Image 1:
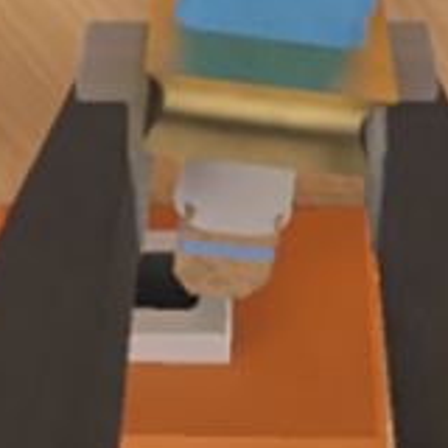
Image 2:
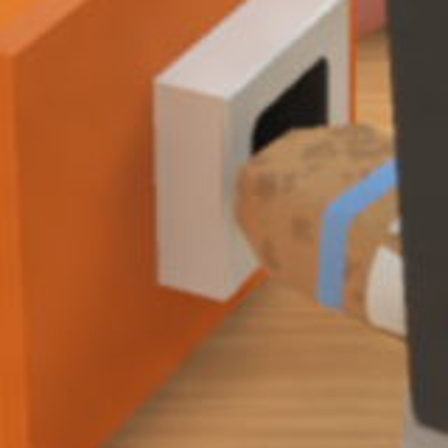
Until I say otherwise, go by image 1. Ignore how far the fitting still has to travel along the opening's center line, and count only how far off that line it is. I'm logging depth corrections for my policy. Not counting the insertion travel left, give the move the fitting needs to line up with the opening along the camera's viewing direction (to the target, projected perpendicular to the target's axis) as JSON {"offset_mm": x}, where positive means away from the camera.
{"offset_mm": 3.6}

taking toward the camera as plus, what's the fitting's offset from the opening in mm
+3.6 mm

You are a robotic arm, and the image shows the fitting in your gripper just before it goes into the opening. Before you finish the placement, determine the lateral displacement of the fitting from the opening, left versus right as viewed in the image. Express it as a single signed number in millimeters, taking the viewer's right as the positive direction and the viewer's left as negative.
+10.2 mm

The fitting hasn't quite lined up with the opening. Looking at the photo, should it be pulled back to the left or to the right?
It should be pulled back to the left.

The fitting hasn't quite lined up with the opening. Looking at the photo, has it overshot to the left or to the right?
It has overshot to the right.

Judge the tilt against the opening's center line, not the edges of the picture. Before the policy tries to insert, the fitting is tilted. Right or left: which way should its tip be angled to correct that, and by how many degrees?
Right, 10 degrees

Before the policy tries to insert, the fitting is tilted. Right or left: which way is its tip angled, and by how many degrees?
Left, 10 degrees

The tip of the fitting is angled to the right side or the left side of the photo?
It is angled to the left side.

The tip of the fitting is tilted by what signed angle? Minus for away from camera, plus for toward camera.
+4°

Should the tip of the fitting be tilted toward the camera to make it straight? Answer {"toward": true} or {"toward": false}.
{"toward": false}

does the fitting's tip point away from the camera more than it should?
no
